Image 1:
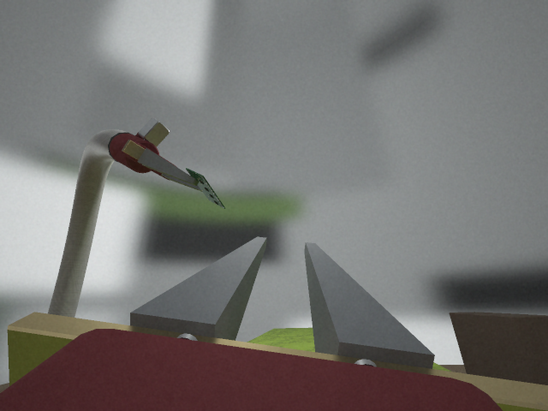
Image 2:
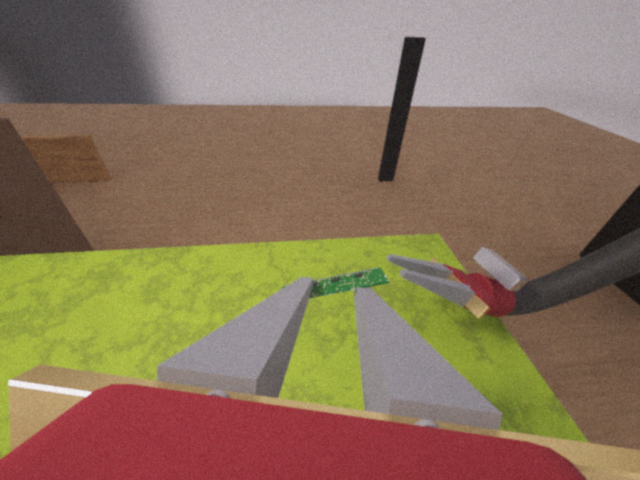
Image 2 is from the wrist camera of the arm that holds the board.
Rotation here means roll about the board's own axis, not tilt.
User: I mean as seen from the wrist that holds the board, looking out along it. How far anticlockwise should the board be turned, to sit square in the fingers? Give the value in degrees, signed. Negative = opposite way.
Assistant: -18
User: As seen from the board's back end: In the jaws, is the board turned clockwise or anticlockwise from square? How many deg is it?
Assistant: 18° anticlockwise
